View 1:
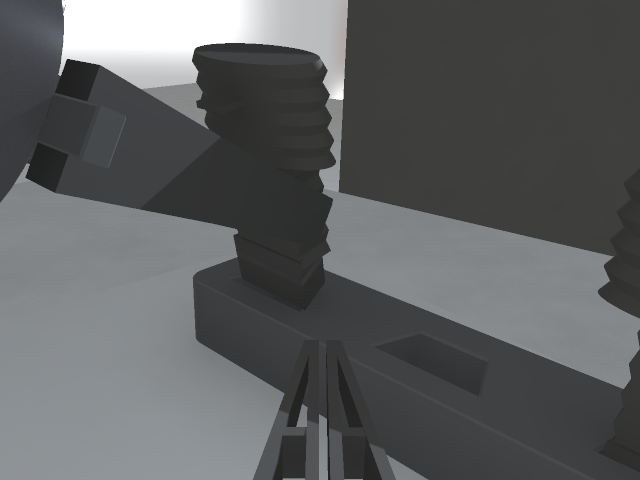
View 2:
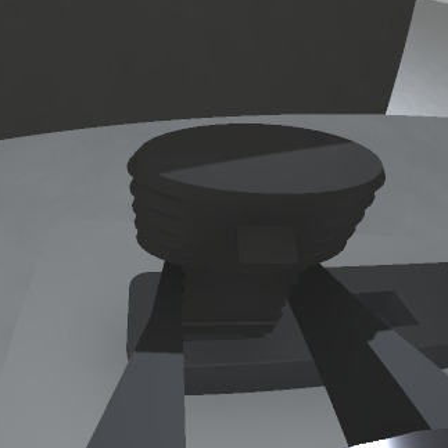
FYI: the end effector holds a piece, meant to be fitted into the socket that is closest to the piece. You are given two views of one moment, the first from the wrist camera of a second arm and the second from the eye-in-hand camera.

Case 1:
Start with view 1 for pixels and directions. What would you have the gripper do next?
Tilt the piece's back end 8 degrees right and 8 degrees away from the camera, pivoting on its bottom. Move the piece 3 mm left and 3 mm away from the camera. Then slide it straight in.
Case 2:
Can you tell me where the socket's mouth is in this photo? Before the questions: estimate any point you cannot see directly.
(280, 285)
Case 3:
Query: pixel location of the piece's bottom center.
(288, 284)
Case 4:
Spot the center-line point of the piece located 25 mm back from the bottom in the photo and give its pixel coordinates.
(279, 227)
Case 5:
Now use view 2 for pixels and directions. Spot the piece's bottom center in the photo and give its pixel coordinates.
(224, 314)
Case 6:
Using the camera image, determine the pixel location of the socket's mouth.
(212, 317)
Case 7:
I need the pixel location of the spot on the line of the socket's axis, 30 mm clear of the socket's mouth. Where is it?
(218, 267)
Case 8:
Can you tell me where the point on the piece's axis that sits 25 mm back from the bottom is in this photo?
(232, 286)
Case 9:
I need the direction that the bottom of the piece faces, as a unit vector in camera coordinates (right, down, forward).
[0.01, 0.52, 0.85]
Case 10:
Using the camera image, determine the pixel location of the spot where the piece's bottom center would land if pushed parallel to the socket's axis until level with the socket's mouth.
(223, 317)
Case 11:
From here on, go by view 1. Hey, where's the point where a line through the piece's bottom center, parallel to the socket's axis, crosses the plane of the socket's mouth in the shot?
(288, 288)
